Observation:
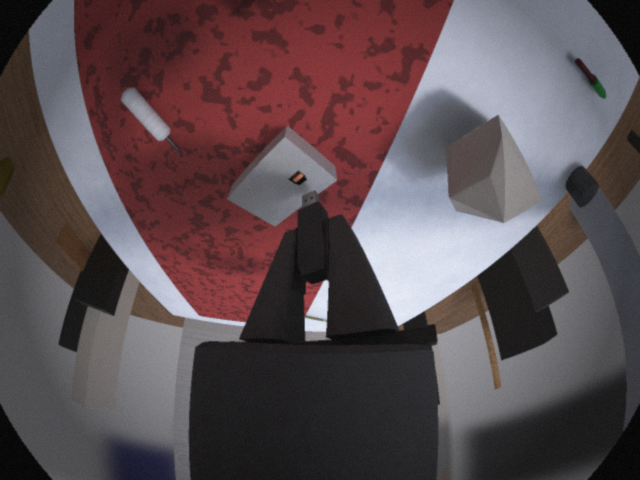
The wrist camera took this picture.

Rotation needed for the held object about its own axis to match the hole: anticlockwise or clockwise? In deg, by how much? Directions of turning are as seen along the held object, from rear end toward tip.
Anticlockwise, 15.8°
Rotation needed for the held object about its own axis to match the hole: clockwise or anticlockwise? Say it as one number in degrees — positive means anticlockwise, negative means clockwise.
15.8
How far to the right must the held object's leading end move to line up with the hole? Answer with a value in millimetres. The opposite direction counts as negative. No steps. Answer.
-7.6
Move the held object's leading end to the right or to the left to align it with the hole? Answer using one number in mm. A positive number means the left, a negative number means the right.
7.6
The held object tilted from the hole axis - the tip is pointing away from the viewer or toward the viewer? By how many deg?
Away, 2.9°
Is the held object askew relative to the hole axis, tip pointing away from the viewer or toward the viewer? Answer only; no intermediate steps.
Away
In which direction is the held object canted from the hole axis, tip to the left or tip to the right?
Left
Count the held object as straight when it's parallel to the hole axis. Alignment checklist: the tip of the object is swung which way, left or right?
left
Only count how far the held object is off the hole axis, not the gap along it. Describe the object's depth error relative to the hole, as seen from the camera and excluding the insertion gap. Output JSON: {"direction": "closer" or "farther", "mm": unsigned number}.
{"direction": "farther", "mm": 5.9}
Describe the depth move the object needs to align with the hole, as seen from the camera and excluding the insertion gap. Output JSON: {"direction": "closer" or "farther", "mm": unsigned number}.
{"direction": "closer", "mm": 5.9}
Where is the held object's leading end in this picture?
[311, 196]
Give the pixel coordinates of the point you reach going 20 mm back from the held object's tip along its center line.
[313, 223]
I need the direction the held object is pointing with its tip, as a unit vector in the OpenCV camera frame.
[-0.07, -0.77, 0.63]
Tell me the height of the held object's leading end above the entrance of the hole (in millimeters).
8.3 mm
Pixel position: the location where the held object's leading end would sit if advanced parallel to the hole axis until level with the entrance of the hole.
[311, 187]
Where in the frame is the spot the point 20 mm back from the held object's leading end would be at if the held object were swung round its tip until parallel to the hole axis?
[312, 224]
